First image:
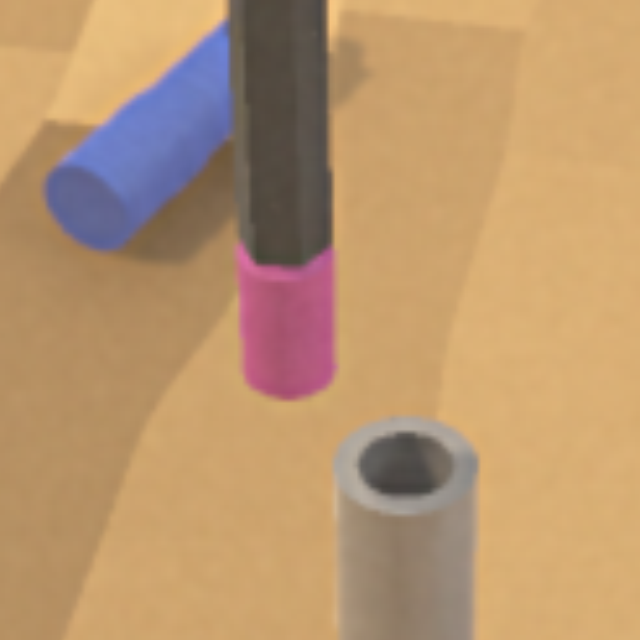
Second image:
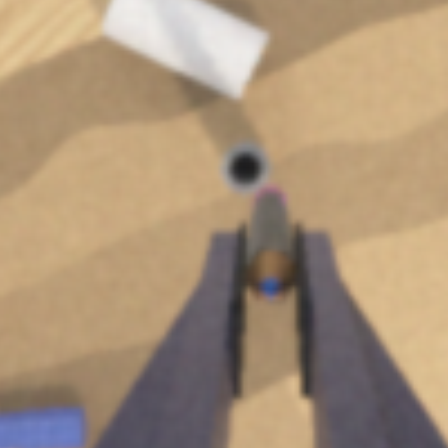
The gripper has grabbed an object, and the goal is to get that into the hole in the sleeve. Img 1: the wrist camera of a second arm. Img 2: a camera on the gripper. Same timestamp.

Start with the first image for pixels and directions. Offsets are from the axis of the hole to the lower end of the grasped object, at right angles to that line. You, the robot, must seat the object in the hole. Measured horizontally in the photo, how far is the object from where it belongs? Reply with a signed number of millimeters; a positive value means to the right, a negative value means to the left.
-9 mm
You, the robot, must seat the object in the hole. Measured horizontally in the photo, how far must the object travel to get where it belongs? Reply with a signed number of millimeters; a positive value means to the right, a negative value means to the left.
+9 mm
